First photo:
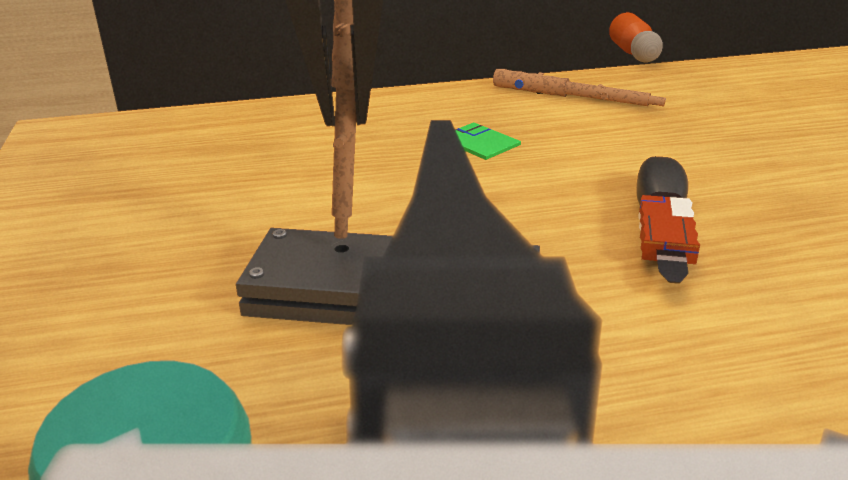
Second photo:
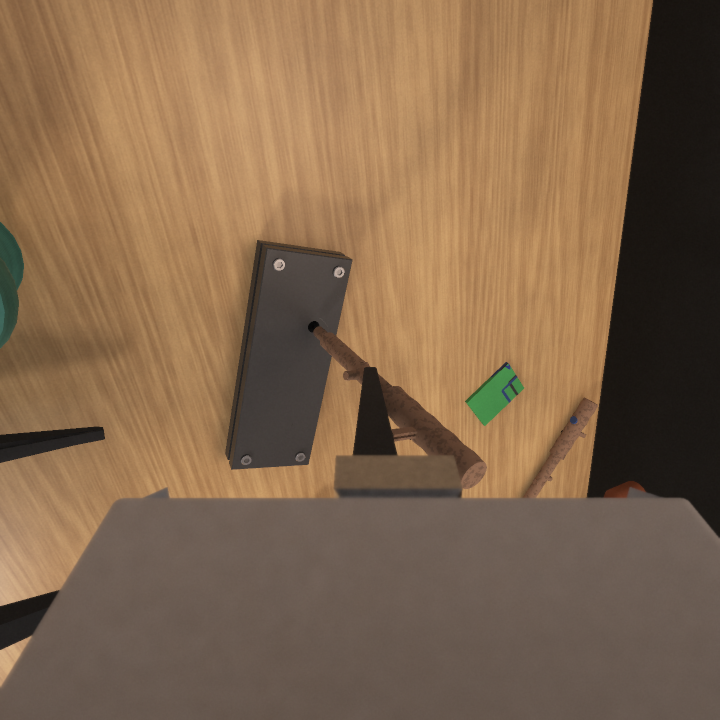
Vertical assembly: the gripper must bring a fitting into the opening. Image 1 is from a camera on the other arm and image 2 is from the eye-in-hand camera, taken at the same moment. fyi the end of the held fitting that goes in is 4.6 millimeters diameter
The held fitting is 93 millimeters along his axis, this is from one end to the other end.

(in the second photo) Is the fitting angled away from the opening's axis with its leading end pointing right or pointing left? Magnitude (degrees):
6.9° left

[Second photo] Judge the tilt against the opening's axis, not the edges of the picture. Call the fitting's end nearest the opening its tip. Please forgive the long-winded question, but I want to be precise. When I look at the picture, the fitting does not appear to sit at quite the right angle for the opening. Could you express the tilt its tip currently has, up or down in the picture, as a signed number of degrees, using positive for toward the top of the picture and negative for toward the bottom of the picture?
+6.1°

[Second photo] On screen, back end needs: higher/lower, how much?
Higher, 6.1°

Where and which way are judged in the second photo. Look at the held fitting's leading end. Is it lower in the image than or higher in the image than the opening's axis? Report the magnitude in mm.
0 mm
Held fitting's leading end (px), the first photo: (340,236)
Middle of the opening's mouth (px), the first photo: (341,248)
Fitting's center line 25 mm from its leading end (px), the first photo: (343,167)
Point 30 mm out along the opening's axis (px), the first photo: (335,171)
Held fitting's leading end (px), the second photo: (318,331)
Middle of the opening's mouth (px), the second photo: (313,326)
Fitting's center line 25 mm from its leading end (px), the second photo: (349,360)
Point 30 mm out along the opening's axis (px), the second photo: (342,355)
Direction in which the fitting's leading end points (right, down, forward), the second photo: [-0.52, -0.47, 0.71]
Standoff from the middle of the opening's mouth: 5 mm
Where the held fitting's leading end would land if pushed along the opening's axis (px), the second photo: (313,326)
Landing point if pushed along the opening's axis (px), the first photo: (341,248)

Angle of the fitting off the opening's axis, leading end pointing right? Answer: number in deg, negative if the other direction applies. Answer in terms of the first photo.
-6.4
